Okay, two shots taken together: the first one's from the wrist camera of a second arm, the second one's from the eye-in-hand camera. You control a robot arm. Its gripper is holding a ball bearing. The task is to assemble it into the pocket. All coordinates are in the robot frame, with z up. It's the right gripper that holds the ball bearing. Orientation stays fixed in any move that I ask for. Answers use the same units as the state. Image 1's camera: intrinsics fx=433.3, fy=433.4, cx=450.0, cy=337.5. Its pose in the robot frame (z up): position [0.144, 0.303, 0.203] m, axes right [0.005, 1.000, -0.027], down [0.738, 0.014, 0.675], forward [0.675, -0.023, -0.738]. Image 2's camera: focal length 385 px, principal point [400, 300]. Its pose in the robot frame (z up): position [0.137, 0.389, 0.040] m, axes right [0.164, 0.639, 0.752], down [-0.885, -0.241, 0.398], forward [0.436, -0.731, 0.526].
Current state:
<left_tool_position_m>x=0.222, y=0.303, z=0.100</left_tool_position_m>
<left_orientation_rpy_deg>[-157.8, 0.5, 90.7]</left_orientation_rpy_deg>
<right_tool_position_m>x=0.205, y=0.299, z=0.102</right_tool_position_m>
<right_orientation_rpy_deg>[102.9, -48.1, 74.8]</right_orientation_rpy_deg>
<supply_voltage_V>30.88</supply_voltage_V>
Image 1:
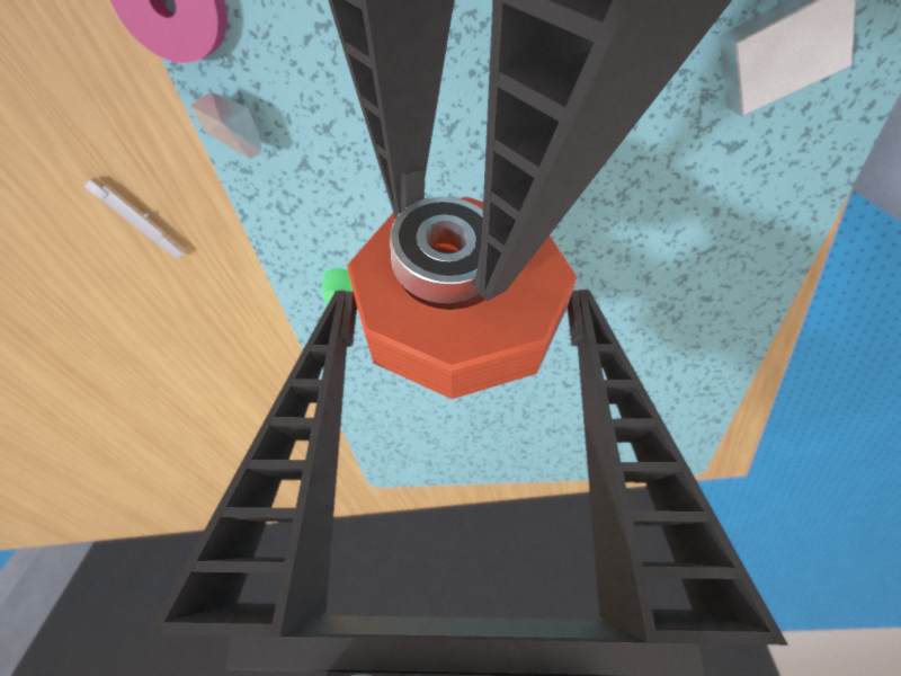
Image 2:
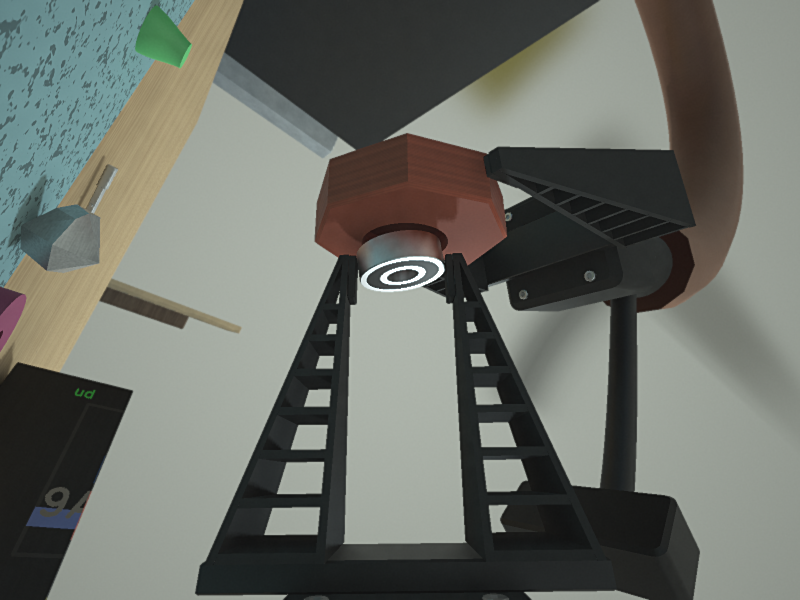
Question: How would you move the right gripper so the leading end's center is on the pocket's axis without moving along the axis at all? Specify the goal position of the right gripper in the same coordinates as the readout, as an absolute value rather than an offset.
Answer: x=0.205, y=0.301, z=0.103
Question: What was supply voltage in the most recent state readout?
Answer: 30.88 V
